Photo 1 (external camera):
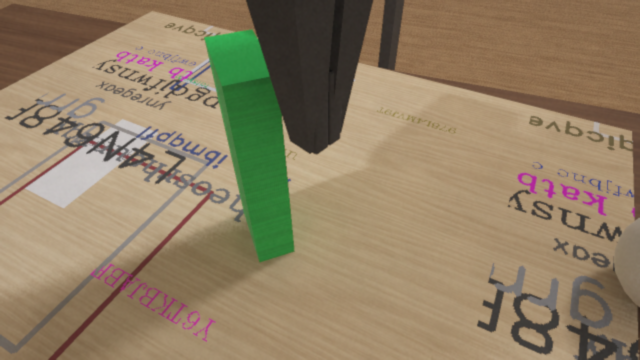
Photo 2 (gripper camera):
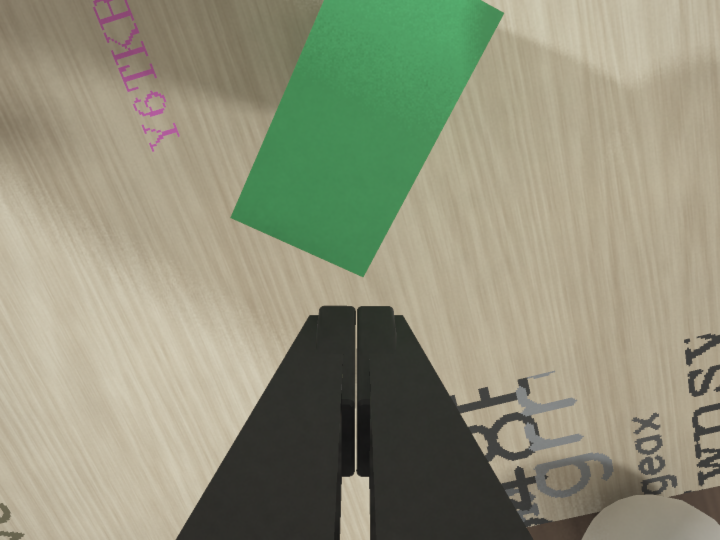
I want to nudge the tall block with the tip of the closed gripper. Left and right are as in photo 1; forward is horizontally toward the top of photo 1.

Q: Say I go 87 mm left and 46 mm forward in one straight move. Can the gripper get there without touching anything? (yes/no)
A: no
